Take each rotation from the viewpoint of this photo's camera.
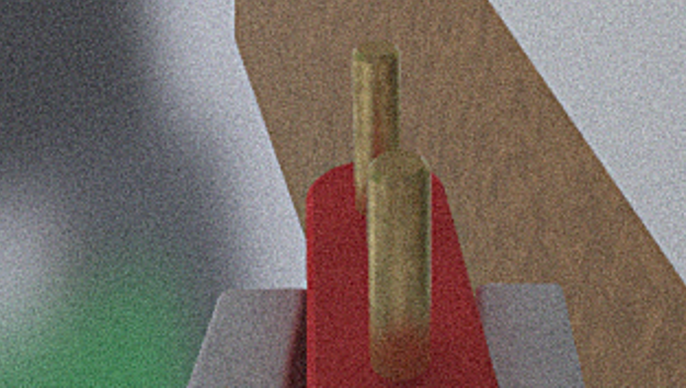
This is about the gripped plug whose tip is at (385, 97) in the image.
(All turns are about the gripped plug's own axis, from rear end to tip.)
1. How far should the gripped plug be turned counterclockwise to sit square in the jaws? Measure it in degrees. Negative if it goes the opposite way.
-8

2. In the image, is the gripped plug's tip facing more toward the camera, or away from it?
toward
